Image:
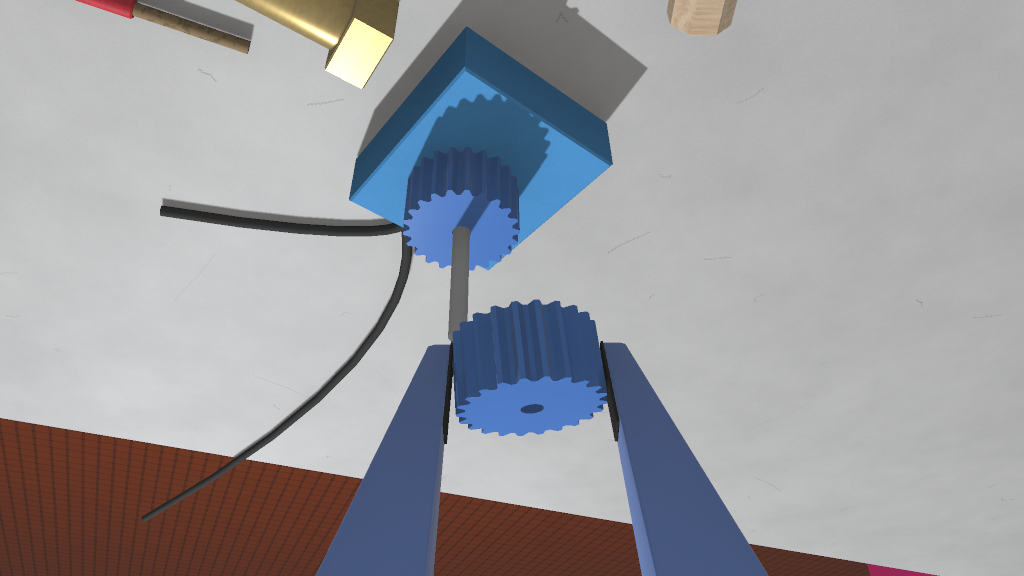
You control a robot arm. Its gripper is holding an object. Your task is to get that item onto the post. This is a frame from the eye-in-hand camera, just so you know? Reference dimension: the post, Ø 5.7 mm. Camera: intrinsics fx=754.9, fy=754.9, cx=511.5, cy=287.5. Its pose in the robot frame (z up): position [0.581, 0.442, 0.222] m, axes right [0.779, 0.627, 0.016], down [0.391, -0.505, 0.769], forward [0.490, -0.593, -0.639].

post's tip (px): (457, 340)
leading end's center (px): (523, 336)
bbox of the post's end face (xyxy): [452, 338, 462, 343]
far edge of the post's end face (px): (457, 343)
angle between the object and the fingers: 29 degrees
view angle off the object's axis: 63 degrees
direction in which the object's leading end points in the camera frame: [-0.10, -0.85, 0.51]
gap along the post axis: 11.7 mm
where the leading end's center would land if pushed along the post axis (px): (522, 302)
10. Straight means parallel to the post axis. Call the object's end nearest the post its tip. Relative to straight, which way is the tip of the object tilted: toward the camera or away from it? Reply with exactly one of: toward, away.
toward
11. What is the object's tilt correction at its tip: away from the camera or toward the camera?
The tip needs 9° away from the camera.
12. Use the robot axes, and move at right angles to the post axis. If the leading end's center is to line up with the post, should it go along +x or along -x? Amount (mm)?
3.8 mm -x
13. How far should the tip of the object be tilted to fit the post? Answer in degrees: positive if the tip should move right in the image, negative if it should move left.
+5°
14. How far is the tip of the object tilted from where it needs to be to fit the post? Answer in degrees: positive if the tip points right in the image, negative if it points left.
-5°
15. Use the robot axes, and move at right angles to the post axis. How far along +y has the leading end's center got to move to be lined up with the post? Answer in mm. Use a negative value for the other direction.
-26.1
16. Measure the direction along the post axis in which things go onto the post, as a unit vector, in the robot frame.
[0.00, 0.00, -1.00]
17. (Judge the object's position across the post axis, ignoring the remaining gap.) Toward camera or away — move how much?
18.5 mm away from the camera.
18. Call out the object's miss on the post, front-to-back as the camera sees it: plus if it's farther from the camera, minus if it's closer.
-18.5 mm
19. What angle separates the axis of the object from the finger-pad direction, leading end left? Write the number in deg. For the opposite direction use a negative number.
+5
